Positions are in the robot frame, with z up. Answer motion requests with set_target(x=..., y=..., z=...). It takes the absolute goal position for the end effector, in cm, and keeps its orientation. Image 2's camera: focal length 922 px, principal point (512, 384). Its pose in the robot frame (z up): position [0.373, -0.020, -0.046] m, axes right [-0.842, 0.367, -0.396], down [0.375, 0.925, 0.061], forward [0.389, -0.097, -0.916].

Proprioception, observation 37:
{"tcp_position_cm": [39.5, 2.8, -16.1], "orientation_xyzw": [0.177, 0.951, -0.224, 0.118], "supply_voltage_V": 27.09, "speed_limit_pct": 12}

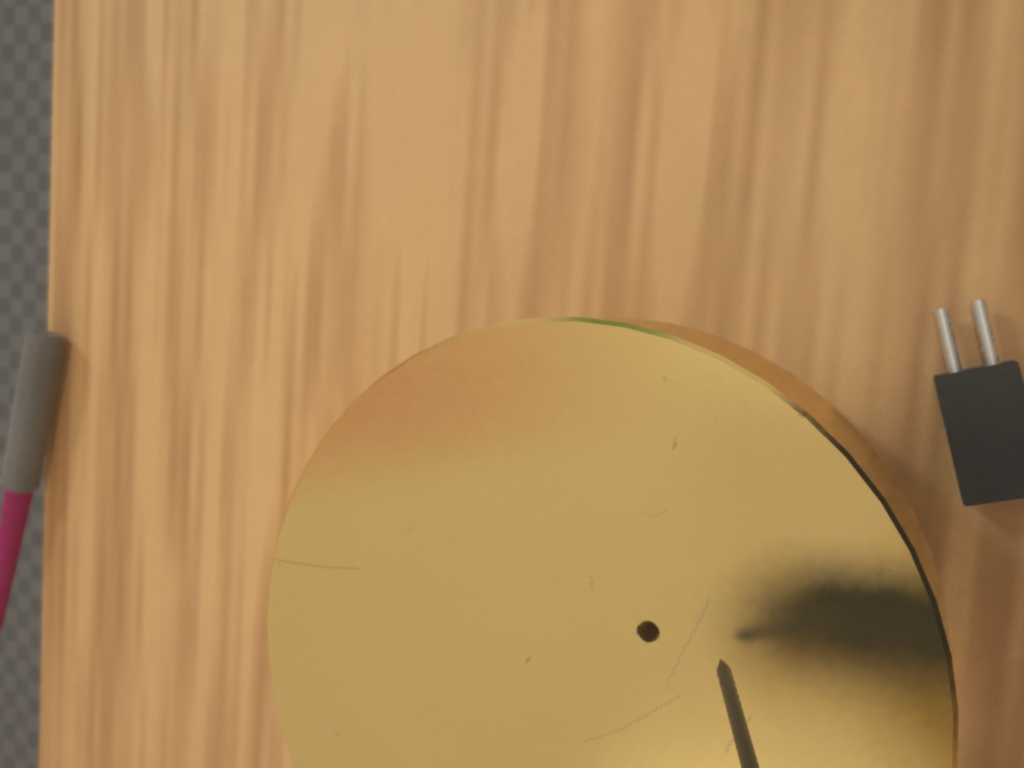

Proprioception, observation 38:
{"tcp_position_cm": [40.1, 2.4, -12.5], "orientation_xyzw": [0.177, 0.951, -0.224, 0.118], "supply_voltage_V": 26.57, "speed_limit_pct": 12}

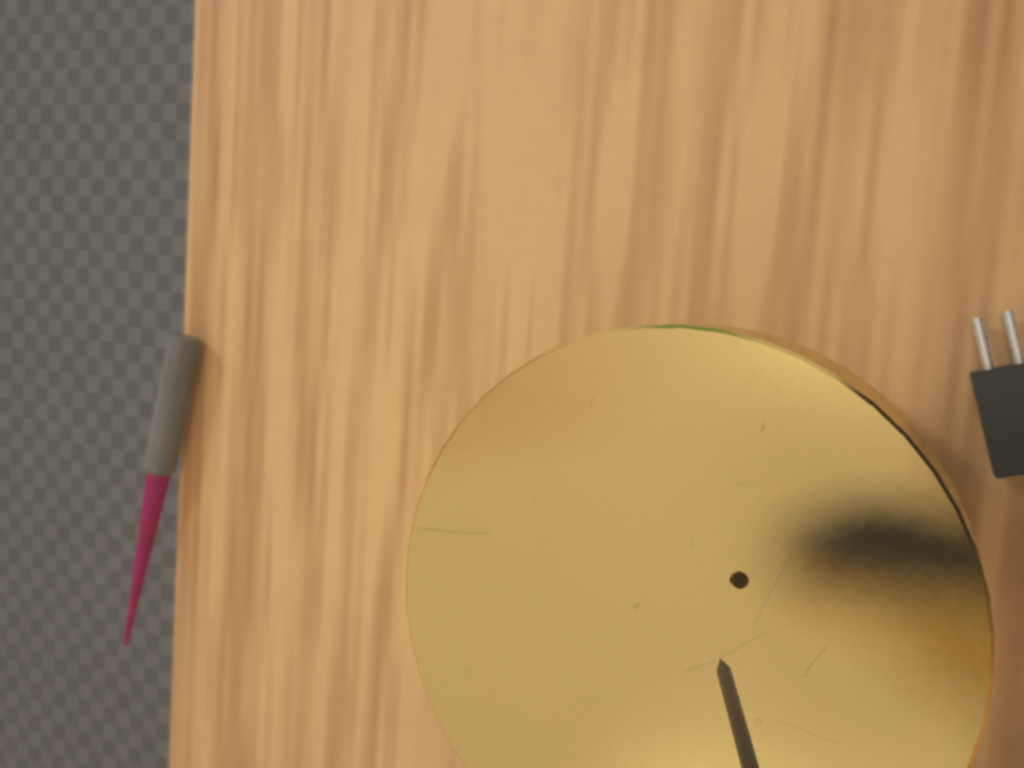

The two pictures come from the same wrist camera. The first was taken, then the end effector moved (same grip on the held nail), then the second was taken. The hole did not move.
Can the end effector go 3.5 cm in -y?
set_target(x=40.1, y=-1.1, z=-12.5)
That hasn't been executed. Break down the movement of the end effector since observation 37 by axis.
[0.6, -0.4, 3.6]
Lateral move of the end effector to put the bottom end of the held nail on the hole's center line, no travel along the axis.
set_target(x=40.5, y=2.3, z=-12.5)
